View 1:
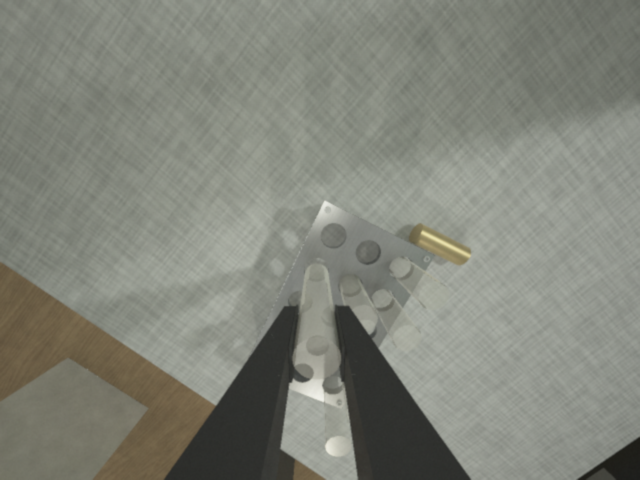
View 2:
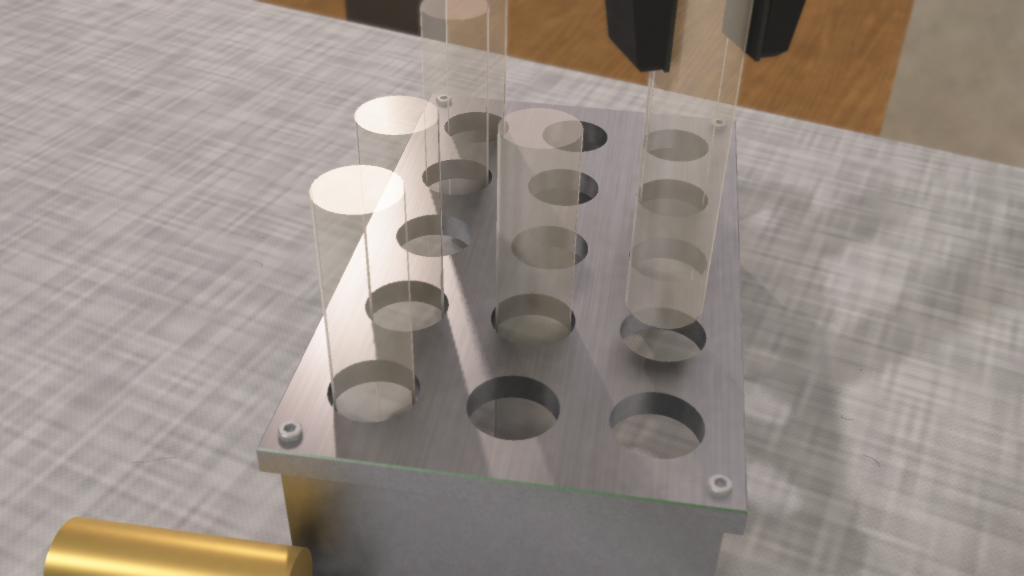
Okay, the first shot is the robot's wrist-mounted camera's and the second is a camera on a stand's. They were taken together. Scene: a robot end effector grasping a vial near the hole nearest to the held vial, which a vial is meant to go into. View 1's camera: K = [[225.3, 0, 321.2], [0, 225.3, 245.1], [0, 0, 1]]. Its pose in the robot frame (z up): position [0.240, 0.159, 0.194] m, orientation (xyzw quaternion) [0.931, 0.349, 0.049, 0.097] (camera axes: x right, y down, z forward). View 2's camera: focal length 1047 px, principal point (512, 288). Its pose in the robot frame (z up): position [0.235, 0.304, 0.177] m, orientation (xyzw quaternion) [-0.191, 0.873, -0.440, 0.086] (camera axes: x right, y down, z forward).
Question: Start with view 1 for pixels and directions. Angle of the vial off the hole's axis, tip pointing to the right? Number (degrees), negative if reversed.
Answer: 0
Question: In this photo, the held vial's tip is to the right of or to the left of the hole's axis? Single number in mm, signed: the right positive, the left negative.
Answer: 0.3
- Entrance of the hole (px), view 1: (316, 270)
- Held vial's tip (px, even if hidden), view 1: (316, 274)
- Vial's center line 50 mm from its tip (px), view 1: (316, 304)
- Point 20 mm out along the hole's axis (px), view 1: (316, 279)
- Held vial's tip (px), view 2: (663, 306)
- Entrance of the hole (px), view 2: (663, 333)
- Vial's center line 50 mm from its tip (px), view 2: (689, 112)
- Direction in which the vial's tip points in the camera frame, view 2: [-0.02, 0.80, 0.60]
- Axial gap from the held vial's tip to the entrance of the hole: 7.2 mm
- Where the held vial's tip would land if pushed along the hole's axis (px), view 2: (660, 331)
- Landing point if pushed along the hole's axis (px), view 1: (316, 271)
